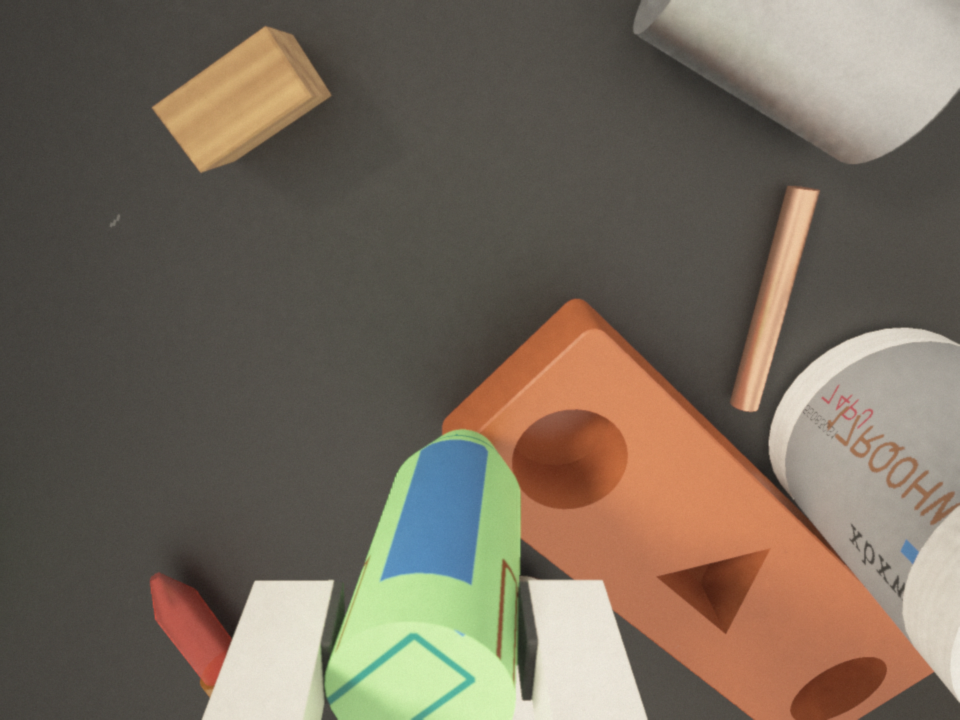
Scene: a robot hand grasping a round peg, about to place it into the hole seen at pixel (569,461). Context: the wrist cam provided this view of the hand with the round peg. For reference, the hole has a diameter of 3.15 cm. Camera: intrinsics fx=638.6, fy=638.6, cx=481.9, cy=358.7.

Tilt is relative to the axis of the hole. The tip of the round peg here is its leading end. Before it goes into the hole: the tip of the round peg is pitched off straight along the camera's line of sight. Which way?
Away from the lens
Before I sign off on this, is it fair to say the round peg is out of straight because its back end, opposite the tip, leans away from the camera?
No
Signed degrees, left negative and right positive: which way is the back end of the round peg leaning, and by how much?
-6°
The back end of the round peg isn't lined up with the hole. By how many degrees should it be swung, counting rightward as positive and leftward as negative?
+6°
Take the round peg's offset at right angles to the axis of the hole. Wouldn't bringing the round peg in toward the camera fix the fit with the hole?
No
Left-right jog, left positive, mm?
-27.6 mm
